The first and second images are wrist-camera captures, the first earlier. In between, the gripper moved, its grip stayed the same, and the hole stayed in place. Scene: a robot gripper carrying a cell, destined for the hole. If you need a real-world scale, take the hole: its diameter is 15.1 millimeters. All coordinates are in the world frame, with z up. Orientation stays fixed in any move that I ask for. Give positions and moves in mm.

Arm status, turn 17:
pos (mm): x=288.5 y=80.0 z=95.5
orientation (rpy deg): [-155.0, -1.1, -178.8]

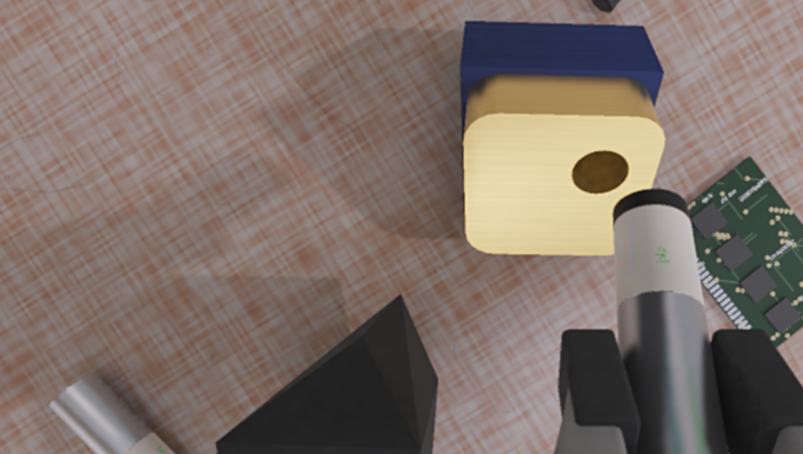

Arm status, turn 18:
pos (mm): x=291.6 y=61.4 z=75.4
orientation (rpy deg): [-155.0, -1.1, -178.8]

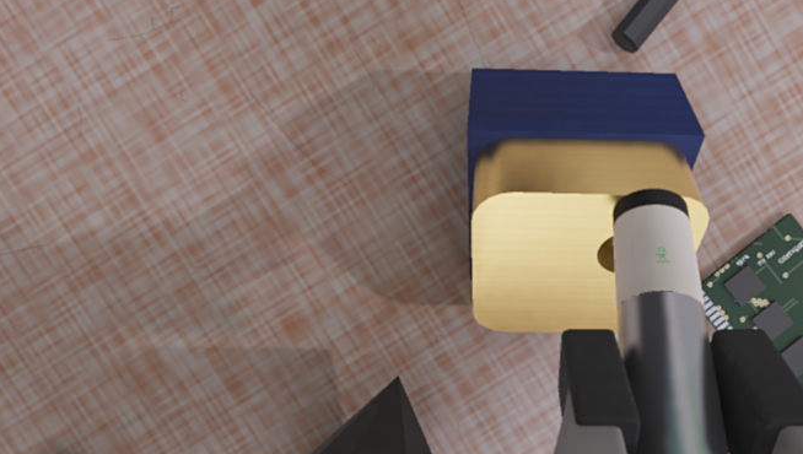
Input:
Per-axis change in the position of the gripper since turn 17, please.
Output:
x=3.1 y=-18.6 z=-20.1
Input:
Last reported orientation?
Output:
[-155.0, -1.1, -178.8]
